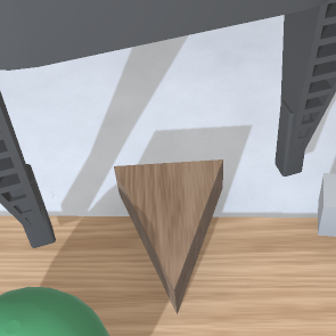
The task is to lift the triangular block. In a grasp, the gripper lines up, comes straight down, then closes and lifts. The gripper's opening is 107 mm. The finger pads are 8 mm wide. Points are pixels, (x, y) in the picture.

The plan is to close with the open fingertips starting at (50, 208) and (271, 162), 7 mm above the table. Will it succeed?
Yes.
